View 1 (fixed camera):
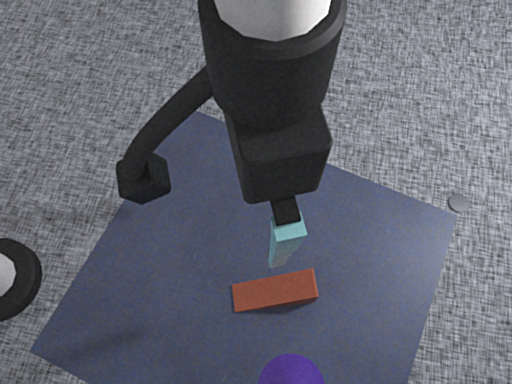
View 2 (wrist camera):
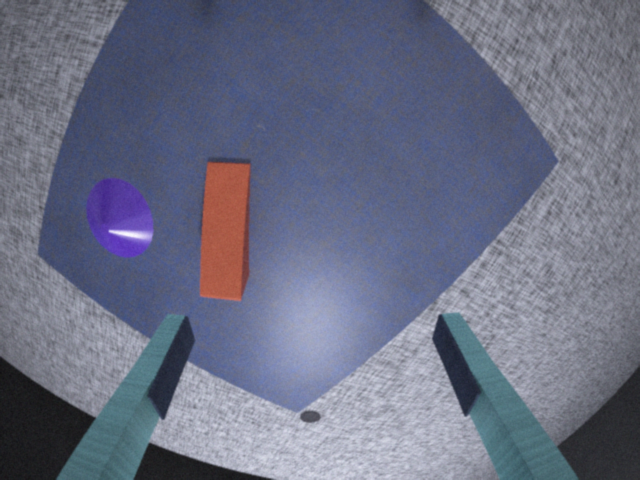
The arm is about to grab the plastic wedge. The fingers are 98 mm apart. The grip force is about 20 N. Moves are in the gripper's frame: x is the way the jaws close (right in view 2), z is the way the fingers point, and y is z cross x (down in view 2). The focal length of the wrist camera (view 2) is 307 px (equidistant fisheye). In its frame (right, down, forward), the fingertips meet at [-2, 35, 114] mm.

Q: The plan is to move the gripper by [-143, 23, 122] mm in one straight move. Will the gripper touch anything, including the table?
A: Yes.

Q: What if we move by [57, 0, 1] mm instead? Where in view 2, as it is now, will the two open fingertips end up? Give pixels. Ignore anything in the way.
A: [333, 330] and [538, 313]

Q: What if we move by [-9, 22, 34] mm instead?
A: [204, 316] and [389, 317]

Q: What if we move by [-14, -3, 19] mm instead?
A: [174, 294] and [392, 295]

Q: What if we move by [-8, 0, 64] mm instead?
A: [213, 255] and [384, 254]

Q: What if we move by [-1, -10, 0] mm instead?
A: [183, 309] and [436, 308]

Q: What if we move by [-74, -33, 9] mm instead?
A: [51, 245] and [242, 245]

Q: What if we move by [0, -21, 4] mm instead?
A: [183, 280] and [442, 278]

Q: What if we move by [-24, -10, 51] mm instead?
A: [179, 248] and [362, 248]
